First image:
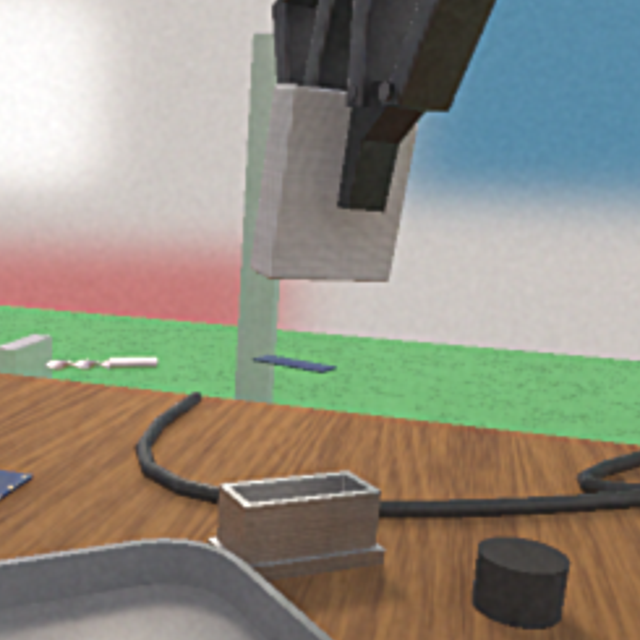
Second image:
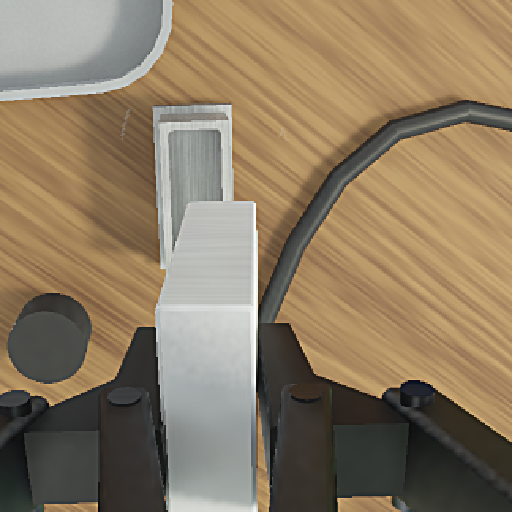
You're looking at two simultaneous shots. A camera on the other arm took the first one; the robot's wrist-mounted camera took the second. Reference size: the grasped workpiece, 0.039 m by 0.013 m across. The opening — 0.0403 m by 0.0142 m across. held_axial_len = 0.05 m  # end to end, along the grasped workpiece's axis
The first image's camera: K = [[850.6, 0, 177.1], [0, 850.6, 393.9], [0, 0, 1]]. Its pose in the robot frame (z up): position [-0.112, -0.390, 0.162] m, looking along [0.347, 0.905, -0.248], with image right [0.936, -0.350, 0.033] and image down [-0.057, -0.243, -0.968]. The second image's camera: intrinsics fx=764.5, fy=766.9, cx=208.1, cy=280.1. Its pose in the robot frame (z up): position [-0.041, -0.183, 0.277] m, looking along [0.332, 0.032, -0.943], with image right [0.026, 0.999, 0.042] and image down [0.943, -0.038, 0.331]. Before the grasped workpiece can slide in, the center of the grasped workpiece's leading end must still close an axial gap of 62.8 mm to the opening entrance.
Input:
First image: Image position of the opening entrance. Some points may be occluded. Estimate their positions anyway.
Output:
(300, 487)

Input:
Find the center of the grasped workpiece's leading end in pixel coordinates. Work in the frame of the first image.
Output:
(319, 276)

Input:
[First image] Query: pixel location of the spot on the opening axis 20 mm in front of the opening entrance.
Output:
(304, 423)

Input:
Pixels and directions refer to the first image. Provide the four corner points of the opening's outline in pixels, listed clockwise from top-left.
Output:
(228, 486), (345, 474), (371, 489), (249, 503)

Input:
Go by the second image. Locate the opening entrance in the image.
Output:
(196, 204)

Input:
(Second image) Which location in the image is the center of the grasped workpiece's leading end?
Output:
(223, 296)

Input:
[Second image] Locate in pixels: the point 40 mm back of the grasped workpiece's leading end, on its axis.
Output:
(212, 401)

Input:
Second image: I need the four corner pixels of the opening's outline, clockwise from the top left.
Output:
(167, 130), (221, 128), (224, 273), (173, 275)

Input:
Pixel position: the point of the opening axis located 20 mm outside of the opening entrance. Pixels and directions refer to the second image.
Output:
(198, 223)

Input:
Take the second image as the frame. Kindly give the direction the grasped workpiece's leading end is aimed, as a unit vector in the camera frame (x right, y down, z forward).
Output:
[0.06, -0.37, 0.93]

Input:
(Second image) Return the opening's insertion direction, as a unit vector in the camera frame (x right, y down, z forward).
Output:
[-0.04, -0.33, 0.94]

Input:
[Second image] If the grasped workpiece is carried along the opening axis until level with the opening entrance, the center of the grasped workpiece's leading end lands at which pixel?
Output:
(209, 216)

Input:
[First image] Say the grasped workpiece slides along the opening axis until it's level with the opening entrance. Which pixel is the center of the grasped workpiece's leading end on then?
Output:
(304, 482)

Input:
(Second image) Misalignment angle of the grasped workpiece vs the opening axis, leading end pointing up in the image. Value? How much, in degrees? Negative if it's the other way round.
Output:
2

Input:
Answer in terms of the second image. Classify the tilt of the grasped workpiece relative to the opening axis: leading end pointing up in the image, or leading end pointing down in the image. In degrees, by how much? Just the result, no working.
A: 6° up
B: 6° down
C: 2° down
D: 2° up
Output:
D

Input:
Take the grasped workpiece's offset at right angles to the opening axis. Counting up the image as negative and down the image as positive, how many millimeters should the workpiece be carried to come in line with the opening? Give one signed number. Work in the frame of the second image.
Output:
-3 mm

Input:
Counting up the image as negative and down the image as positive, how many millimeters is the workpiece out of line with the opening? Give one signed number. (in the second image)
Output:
+3 mm

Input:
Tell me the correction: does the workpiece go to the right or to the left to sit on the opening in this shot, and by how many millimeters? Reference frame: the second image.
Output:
To the left, 4 millimeters

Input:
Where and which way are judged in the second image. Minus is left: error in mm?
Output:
4 mm

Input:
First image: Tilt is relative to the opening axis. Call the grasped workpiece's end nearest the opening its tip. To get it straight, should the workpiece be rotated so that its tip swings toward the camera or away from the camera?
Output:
Toward the camera

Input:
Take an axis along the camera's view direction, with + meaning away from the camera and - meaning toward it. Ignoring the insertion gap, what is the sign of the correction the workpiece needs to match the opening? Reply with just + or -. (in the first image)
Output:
-

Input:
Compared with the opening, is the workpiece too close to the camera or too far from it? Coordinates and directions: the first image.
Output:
Too far
